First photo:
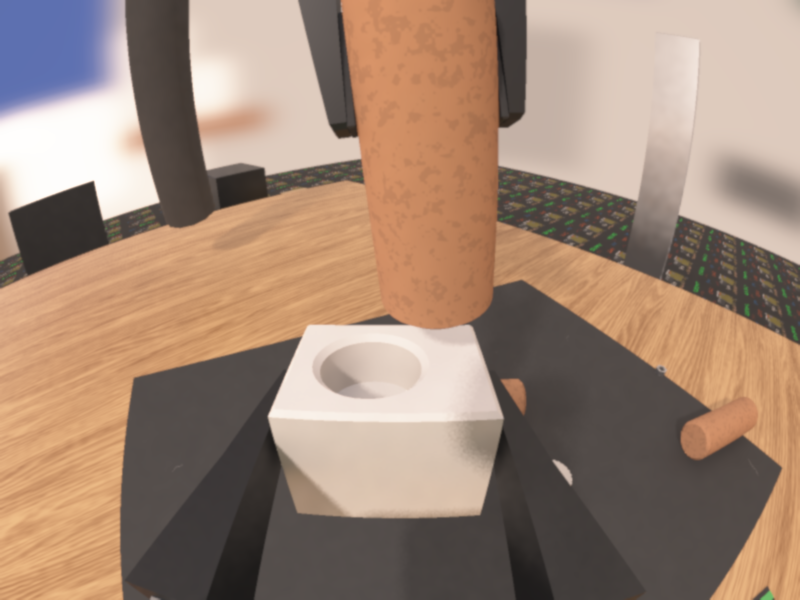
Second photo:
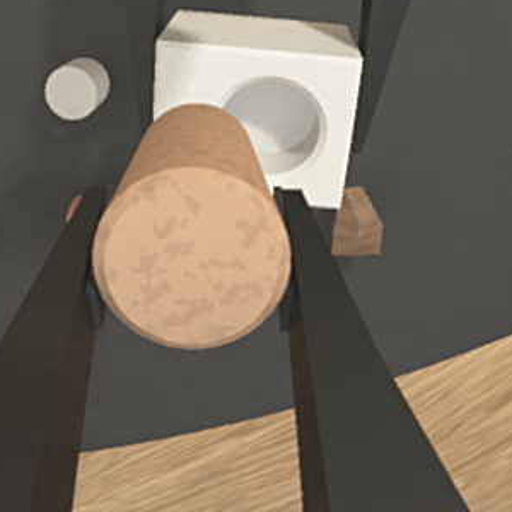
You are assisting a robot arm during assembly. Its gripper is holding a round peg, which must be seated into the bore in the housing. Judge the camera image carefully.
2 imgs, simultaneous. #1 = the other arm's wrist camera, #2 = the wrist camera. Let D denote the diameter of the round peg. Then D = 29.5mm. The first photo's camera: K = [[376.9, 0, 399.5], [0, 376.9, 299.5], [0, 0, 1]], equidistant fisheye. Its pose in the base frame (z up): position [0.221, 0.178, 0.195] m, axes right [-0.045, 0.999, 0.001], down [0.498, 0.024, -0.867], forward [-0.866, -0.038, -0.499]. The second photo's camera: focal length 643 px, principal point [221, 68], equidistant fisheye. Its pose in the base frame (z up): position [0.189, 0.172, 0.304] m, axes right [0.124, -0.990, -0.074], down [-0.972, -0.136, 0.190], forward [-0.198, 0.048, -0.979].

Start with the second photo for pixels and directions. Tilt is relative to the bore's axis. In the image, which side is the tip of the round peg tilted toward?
Left
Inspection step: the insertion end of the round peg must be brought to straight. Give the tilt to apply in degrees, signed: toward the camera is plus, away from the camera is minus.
13°
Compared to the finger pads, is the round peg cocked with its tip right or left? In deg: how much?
left, 1°
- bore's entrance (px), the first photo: [370, 362]
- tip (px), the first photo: [437, 297]
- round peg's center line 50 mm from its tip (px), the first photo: [426, 103]
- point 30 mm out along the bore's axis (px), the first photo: [366, 262]
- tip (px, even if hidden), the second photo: [196, 157]
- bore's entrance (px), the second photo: [268, 131]
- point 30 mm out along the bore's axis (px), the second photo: [267, 177]
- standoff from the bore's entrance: 19.8 mm
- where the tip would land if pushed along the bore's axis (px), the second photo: [204, 129]
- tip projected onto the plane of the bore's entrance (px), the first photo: [434, 359]
